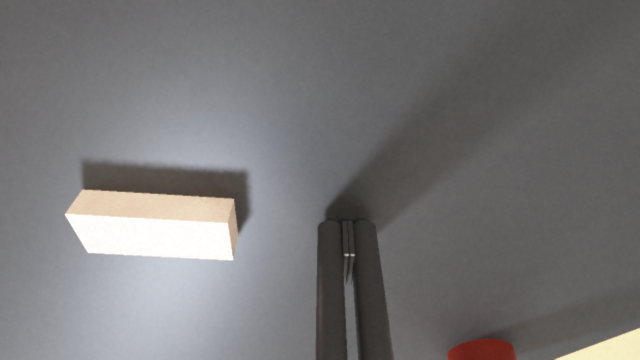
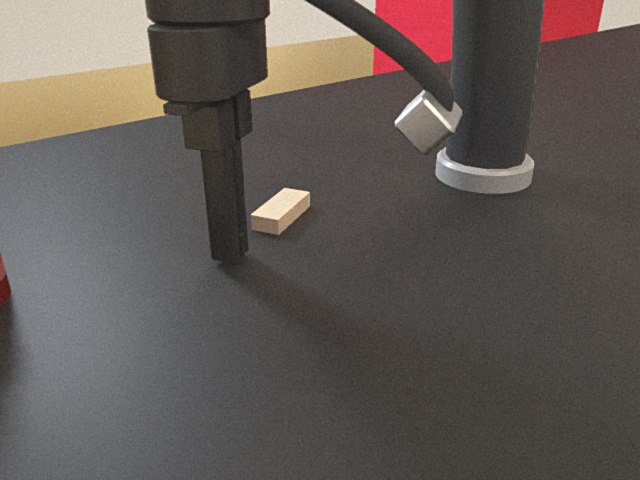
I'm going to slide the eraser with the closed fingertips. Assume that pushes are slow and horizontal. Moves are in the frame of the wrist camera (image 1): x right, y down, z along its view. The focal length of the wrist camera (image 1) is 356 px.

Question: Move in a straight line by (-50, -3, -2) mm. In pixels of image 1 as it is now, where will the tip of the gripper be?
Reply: (227, 230)

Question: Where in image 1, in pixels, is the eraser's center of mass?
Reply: (160, 225)

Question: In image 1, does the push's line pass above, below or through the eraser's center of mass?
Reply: Through it

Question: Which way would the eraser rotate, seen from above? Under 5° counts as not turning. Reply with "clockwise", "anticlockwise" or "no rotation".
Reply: no rotation
